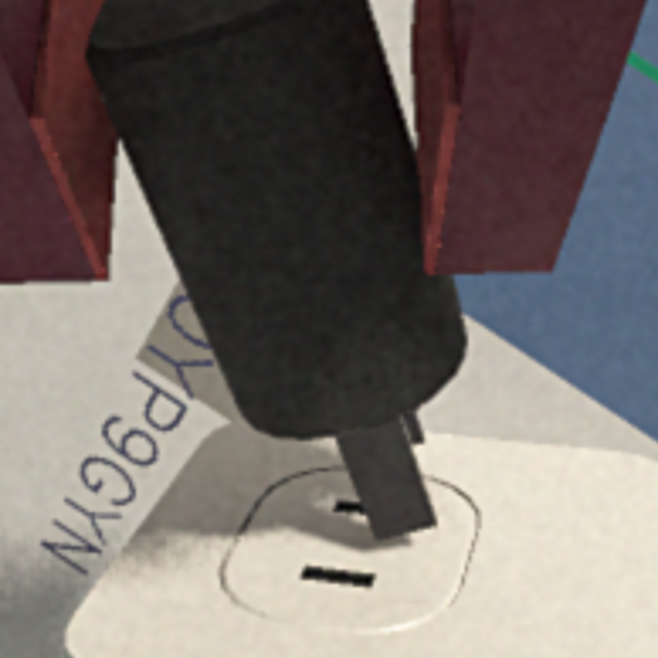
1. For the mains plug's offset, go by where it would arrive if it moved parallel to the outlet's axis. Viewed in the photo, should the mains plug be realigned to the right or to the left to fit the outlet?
Left
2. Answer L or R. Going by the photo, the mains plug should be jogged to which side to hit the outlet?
L
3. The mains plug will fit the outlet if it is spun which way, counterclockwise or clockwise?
clockwise
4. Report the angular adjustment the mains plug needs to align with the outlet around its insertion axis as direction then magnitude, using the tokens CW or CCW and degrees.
CW 15.1
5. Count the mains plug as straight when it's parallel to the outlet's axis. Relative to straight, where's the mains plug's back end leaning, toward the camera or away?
It's leaning toward the camera.
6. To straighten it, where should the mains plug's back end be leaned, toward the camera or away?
It should be leaned away from the camera.
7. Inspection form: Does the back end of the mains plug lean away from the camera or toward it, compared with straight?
The back end leans 12.1° toward the camera.
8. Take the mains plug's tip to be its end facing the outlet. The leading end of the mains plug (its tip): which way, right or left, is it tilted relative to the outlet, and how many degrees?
Right, 15.6°
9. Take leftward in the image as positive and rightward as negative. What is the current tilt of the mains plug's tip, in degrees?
-15.6°
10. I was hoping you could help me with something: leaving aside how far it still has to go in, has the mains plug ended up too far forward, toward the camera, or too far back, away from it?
back
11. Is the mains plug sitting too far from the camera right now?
Yes
